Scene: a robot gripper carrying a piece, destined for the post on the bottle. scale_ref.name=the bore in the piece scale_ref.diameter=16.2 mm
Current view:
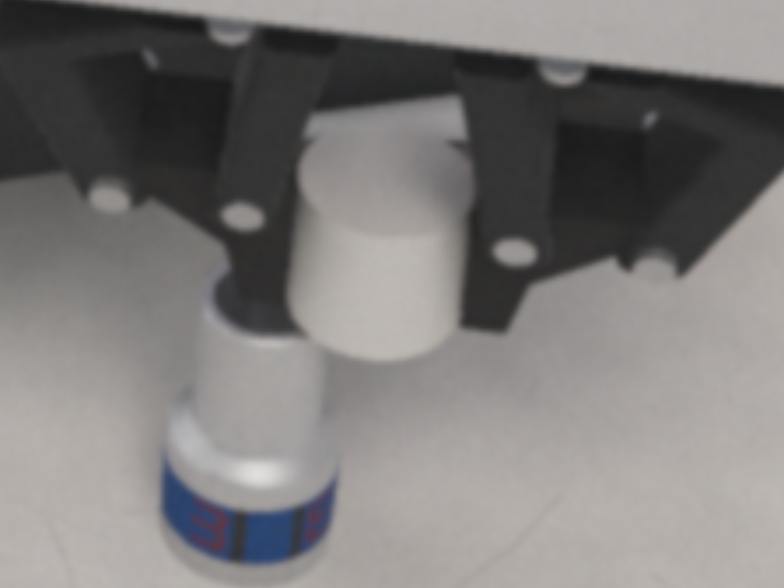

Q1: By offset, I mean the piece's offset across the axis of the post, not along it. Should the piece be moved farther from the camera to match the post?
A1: Yes
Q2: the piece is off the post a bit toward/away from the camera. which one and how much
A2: toward, 1 mm
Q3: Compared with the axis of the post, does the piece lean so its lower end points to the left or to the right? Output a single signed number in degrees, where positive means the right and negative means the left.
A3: 0
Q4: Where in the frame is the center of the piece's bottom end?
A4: (372, 301)
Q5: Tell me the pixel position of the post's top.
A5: (266, 298)
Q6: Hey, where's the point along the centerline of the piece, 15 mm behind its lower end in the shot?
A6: (383, 206)
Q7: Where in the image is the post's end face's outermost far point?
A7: (271, 255)
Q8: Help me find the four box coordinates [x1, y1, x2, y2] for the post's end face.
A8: [200, 255, 331, 343]
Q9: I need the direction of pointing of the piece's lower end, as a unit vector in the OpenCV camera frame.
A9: [0.01, 0.80, 0.59]
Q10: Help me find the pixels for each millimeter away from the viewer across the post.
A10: 5.6
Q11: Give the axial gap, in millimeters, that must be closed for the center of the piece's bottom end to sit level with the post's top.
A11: 3 mm
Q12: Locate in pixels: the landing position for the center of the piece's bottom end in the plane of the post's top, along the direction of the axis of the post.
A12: (370, 317)
